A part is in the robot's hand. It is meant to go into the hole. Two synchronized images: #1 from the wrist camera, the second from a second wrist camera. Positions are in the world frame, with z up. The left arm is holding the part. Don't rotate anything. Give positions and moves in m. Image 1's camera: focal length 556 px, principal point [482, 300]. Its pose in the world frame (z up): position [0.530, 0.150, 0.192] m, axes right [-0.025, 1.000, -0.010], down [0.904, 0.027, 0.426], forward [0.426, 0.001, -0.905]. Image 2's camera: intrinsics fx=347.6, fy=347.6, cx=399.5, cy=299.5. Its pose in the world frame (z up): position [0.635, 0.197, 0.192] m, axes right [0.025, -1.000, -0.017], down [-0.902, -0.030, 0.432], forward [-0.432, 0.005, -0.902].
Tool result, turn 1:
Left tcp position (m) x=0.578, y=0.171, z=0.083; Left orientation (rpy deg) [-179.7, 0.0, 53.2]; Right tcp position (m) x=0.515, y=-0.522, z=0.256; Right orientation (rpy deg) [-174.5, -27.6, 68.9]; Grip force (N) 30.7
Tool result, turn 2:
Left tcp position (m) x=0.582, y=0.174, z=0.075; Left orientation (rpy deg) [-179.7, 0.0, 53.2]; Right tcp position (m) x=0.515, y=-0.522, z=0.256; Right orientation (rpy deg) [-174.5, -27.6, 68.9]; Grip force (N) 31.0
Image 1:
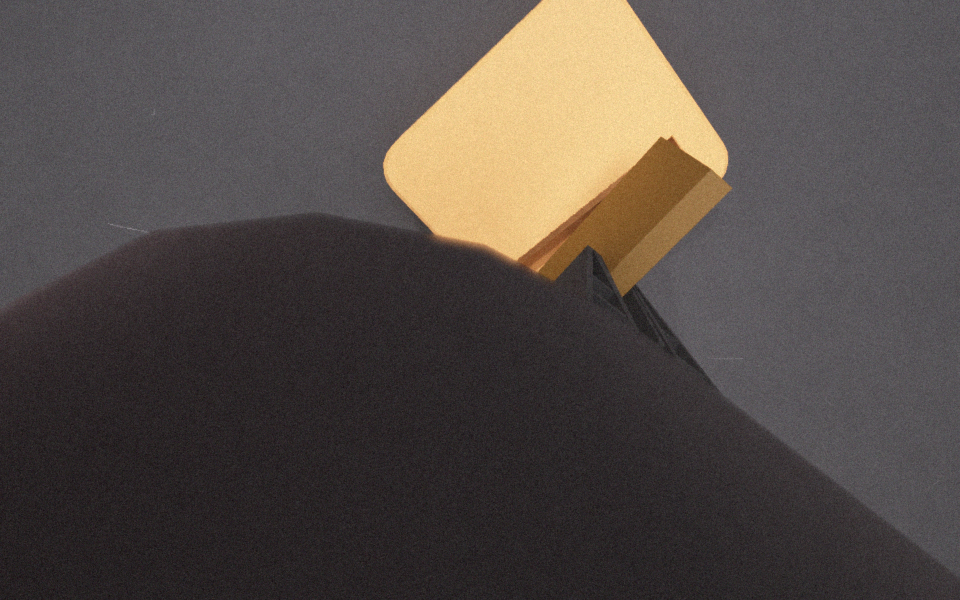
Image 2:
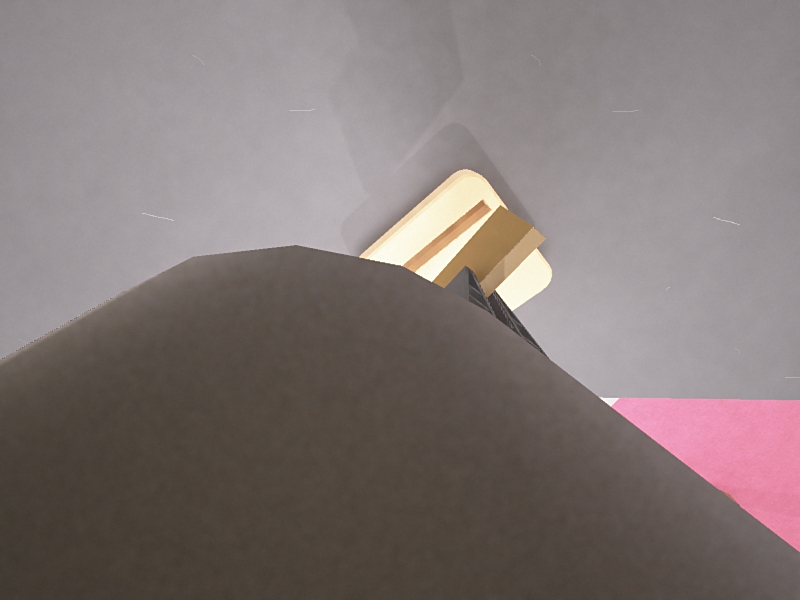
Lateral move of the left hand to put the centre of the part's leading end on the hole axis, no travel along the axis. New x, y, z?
x=0.583, y=0.181, z=0.075
